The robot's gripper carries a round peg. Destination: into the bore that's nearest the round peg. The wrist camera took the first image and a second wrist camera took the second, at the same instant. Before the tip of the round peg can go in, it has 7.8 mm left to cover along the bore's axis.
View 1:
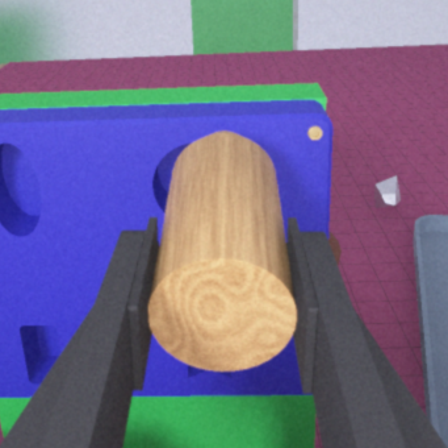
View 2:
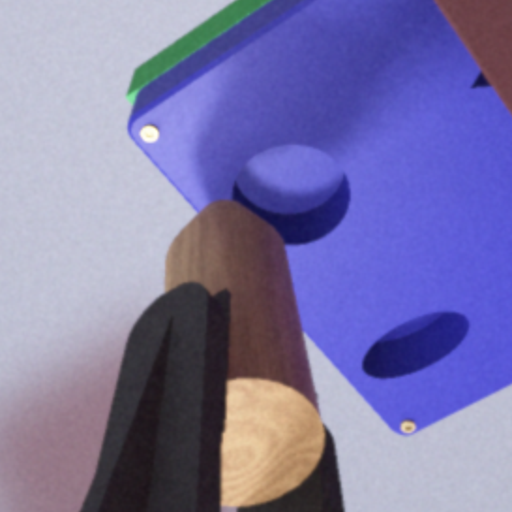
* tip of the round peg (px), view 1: (224,151)
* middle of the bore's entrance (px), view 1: (200,186)
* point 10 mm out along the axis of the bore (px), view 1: (198,201)
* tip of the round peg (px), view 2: (223,223)
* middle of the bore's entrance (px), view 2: (291,196)
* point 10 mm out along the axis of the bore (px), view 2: (293,221)
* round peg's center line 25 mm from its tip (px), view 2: (228,290)
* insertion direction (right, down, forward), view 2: [-0.01, -0.39, 0.92]
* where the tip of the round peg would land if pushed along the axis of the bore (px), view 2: (224,204)
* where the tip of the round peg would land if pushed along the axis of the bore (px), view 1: (224,141)

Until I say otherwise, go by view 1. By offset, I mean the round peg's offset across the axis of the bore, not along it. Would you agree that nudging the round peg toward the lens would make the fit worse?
Yes

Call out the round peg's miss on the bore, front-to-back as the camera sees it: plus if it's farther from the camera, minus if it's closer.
-15 mm

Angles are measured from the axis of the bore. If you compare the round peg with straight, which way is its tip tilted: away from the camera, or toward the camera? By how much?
Toward the camera, 6 degrees

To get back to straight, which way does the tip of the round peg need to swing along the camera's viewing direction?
Away from the camera

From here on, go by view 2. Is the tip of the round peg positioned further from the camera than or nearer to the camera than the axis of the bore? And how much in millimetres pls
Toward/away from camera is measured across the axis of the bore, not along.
2 mm further
